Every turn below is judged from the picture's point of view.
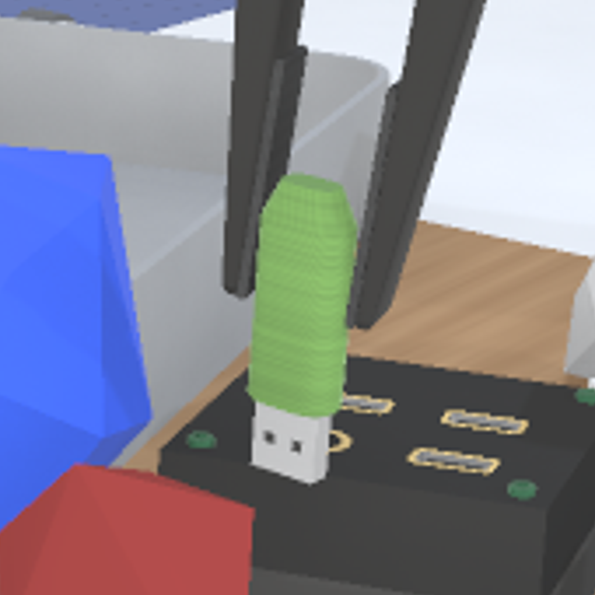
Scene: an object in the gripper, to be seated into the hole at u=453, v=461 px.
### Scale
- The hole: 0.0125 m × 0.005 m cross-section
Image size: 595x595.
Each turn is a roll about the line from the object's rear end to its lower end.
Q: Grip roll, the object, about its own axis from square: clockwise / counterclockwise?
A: clockwise
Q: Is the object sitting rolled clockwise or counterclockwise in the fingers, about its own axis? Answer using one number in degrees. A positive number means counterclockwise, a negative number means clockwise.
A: -16
